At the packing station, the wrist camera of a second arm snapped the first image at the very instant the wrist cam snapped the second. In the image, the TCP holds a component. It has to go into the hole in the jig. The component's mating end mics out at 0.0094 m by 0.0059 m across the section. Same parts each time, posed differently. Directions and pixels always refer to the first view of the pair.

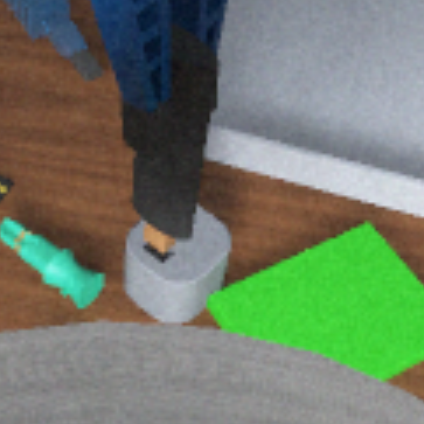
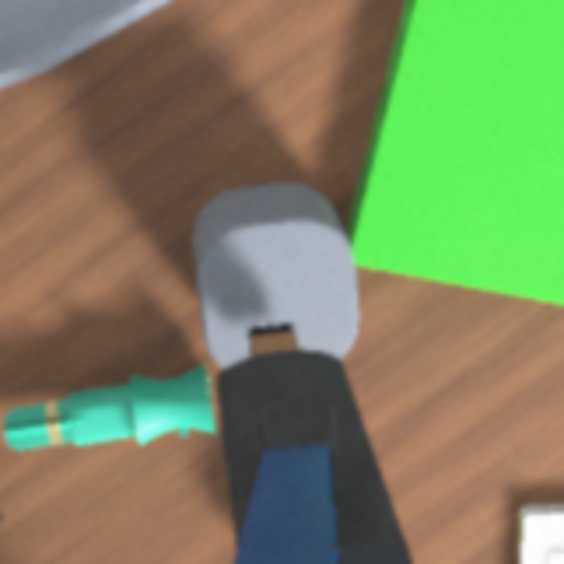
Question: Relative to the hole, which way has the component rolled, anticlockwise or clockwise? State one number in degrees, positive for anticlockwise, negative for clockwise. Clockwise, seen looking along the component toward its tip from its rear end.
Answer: 0.0

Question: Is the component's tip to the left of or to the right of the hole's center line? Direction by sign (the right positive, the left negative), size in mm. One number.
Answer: 0

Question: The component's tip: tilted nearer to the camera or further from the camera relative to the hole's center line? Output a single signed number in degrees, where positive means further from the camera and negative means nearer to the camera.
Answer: 0.0

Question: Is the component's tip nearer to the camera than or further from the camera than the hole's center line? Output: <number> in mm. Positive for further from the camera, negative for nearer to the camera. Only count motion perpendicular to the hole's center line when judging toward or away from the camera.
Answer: 0
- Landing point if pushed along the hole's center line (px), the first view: [158, 249]
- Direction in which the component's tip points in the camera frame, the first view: [-0.02, 0.47, 0.88]

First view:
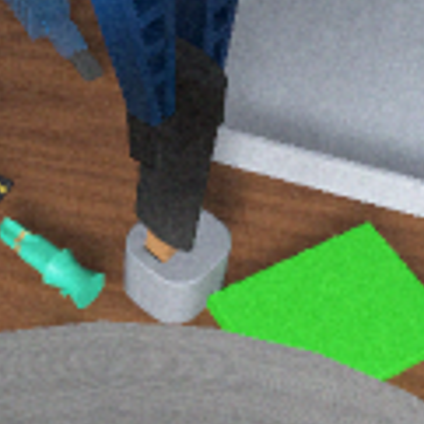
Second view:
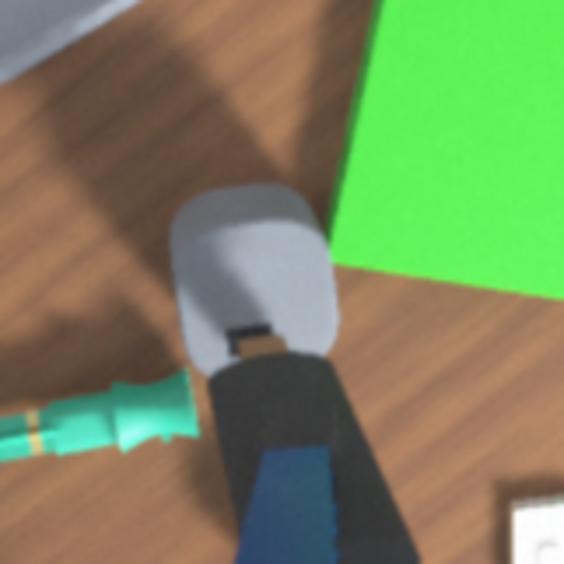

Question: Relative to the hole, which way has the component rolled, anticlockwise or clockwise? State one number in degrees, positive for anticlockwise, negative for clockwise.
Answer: -1.7

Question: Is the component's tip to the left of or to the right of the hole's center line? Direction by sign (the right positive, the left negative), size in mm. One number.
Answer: 1

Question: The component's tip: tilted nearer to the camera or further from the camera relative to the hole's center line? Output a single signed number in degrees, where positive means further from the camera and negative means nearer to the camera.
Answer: 1.1

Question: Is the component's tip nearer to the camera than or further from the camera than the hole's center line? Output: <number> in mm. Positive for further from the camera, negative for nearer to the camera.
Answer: -2
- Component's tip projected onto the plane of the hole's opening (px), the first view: [159, 255]
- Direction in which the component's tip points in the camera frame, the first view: [-0.04, 0.46, 0.89]
